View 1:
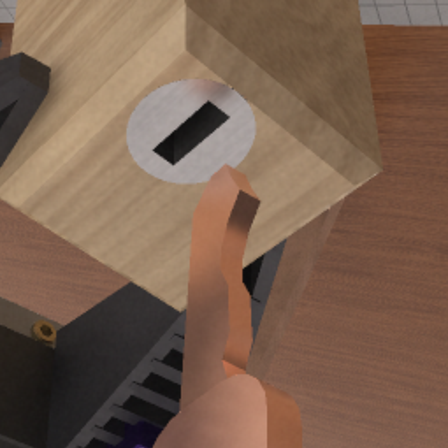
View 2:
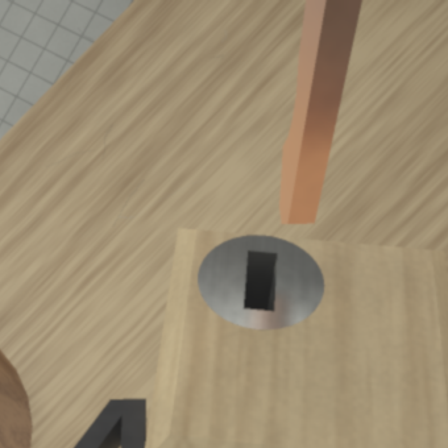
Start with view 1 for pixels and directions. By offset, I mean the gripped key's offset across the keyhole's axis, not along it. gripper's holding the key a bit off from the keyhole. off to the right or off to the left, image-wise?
to the right

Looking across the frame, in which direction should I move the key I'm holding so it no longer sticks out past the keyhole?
To the left.

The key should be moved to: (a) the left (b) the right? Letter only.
a

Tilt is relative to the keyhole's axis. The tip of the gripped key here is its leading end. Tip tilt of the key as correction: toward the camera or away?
As correction, the tip should be tilted 2° away from the camera.

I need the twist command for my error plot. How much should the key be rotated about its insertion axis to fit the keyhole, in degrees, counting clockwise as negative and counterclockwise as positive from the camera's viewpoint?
-8°

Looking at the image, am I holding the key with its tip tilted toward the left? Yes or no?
No

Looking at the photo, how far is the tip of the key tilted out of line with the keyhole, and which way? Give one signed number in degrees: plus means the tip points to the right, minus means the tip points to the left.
3°
